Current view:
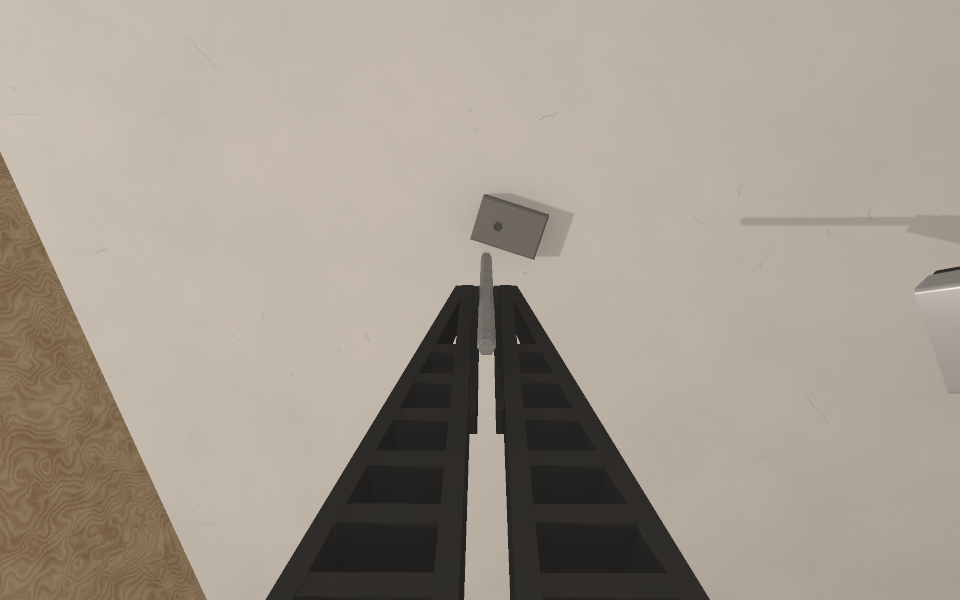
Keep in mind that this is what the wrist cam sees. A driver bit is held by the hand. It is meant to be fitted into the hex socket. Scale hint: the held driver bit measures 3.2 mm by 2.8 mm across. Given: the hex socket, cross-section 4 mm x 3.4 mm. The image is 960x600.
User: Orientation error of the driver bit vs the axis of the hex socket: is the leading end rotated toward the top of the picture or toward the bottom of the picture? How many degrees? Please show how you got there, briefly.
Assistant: Leading end at (486,256)
50 mm back along its center line: (486,302)
If it were straight, that would be at (461,296)
The difference has a component of 6.2 px toward the bottom of the picture
At about 4.56 px/mm, that's 6.2 / 4.56 = 1.4 mm
Its rear end leans asin(1.4 / 50) = 2° that way, so its leading end points toward the top of the picture
So: Up, 2°

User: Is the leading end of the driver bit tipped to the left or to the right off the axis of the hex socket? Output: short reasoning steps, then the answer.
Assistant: Leading end at (486,256)
50 mm back along its center line: (486,302)
If it were straight, that would be at (461,296)
The difference has a component of 24.9 px to the right
At about 4.66 px/mm, that's 24.9 / 4.66 = 5.3 mm
Its rear end leans asin(5.3 / 50) = 6° that way, so its leading end points to the left
So: Left

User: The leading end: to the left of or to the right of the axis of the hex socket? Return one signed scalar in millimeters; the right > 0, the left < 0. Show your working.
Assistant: Leading end at (486,256), hex socket at (498,226)
Gap along the axis ≈ 66.0 mm
Pushed straight in, it lands at (503,229)
Its miss has a component of 5.1 px to the right
Scale that way ≈ 2.4 px/mm
Offset = 5.1 / 2.4 = 2.1 mm
So: 2.1

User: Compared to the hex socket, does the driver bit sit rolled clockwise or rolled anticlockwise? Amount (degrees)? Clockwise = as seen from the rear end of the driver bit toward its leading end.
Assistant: Unclear from this view: somewhere between 3° anticlockwise and 33° anticlockwise. A closer look or another angle would help.

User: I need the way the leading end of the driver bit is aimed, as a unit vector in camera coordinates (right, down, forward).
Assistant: [0.01, -0.29, 0.96]

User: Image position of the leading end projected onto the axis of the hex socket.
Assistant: (479,252)
